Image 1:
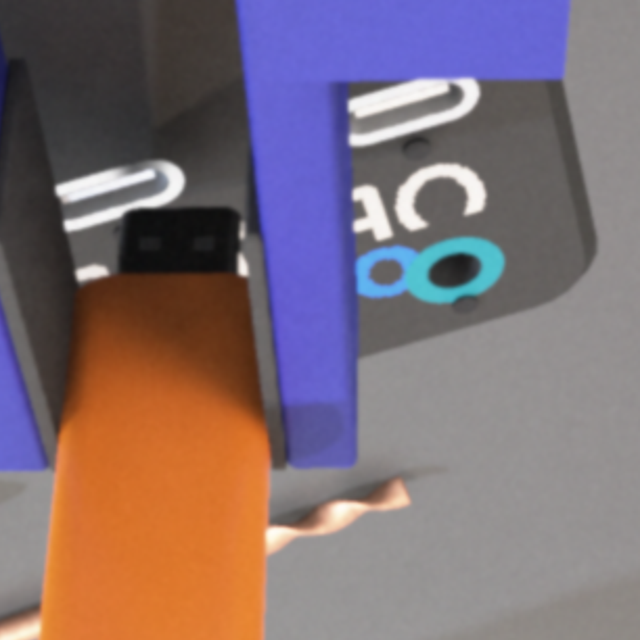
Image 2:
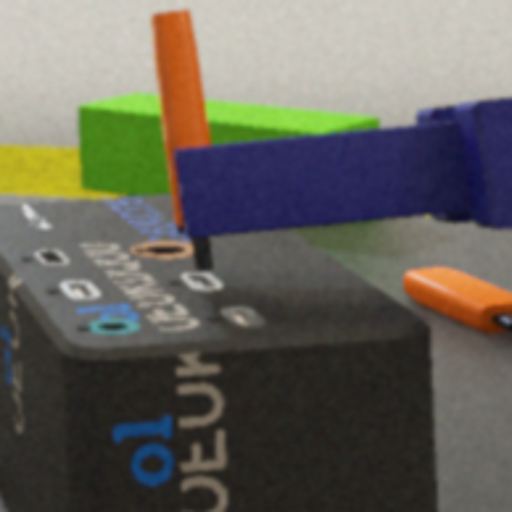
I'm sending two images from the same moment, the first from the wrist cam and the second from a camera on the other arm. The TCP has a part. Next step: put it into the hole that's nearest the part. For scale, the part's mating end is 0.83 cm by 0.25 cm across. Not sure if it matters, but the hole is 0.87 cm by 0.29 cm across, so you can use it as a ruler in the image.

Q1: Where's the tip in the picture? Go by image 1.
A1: (181, 215)
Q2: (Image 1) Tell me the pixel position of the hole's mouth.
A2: (108, 195)
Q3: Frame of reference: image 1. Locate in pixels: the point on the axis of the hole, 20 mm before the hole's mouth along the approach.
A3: (143, 427)
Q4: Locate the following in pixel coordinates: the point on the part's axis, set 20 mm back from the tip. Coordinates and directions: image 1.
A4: (163, 470)
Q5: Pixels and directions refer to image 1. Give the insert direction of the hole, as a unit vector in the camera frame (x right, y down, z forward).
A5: [-0.20, -0.75, 0.64]
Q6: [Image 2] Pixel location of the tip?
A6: (204, 269)
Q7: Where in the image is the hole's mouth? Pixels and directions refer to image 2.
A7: (201, 281)
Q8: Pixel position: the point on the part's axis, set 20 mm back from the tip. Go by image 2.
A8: (186, 139)
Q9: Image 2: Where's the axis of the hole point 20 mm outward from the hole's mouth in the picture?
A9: (195, 154)
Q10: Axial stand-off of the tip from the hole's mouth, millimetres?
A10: 3.0 mm
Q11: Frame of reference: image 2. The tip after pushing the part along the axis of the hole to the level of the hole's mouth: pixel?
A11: (205, 289)
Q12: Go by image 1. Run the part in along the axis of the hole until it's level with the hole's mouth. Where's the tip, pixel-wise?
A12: (175, 183)
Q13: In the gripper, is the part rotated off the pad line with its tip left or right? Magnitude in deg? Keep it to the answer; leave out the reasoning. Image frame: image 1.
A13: 0 degrees
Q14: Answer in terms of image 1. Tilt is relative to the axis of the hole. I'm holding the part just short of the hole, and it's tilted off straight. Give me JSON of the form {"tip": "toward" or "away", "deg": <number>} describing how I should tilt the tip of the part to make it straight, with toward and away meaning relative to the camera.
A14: {"tip": "away", "deg": 4}
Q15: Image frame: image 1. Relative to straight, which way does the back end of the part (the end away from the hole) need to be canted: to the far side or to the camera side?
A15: Camera side
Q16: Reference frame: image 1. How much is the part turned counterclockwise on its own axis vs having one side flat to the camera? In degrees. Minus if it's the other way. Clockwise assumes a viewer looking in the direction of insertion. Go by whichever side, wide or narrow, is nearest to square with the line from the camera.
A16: 8
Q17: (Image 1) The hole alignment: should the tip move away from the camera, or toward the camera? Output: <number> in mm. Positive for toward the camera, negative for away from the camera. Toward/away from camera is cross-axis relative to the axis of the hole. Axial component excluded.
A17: -0.2
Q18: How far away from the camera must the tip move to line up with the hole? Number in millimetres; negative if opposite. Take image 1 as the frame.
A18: 0.2
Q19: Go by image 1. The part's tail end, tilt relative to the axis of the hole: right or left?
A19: left
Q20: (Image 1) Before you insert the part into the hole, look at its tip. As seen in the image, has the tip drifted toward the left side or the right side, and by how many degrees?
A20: The right side, 11 degrees
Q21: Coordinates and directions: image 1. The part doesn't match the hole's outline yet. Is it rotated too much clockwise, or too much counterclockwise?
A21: It's rotated too much clockwise.
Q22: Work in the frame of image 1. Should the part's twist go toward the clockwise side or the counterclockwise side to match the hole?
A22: counterclockwise
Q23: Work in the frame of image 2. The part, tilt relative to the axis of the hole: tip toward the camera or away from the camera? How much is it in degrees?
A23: 11 degrees toward
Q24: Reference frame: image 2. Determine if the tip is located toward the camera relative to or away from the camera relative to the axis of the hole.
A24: toward
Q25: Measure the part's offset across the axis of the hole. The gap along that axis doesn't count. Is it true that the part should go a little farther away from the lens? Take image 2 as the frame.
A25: Yes
